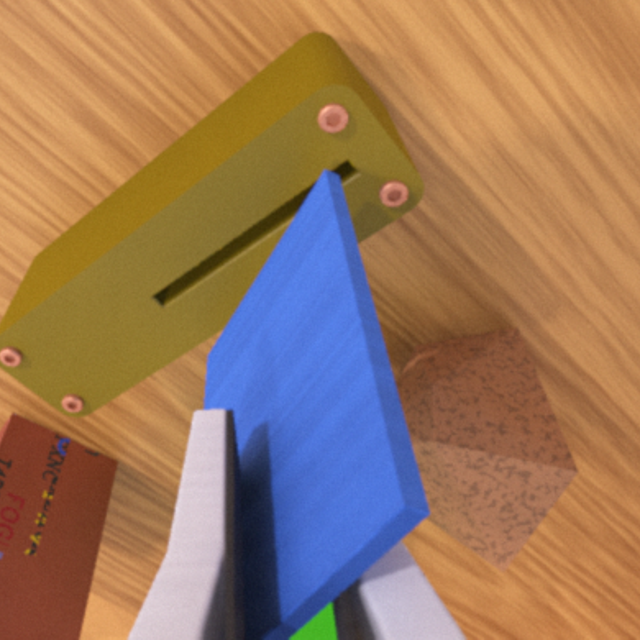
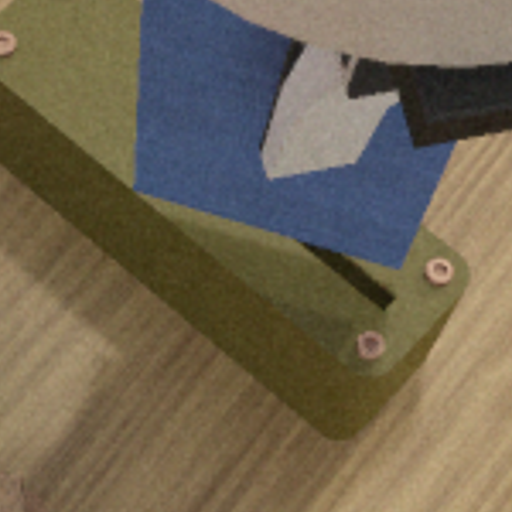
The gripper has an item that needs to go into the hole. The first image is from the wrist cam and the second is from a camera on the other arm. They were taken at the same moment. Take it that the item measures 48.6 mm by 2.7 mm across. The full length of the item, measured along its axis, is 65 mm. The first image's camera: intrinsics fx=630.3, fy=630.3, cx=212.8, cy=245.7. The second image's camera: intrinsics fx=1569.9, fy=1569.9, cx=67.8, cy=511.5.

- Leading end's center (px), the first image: (266, 274)
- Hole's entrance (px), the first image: (248, 240)
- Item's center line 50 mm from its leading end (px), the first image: (277, 507)
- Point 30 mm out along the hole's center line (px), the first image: (246, 342)
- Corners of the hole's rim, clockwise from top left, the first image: (152, 297), (347, 160), (358, 173), (163, 307)
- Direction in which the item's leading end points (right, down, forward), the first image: [0.04, -0.55, 0.83]
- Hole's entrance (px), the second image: (283, 217)
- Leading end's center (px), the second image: (267, 224)
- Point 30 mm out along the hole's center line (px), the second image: (305, 133)
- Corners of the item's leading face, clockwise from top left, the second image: (138, 178), (403, 257), (399, 271), (133, 191)
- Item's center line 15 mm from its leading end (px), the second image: (276, 184)
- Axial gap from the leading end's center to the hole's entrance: 6 mm
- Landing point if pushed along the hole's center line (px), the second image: (264, 238)
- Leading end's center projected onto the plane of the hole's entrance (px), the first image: (266, 257)
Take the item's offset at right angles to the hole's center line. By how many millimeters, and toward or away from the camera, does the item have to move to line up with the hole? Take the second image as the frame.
5 mm away from the camera.
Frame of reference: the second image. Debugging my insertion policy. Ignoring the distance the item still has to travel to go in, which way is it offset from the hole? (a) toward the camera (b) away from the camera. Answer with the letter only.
a
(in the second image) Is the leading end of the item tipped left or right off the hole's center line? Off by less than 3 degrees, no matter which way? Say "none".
none
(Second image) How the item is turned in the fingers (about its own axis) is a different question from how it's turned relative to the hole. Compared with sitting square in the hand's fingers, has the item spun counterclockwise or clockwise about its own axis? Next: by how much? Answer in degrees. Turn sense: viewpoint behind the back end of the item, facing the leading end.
Clockwise, 30.9 degrees
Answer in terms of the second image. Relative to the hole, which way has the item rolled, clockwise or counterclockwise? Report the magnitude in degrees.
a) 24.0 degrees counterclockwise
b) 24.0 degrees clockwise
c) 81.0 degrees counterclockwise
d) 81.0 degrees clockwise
a
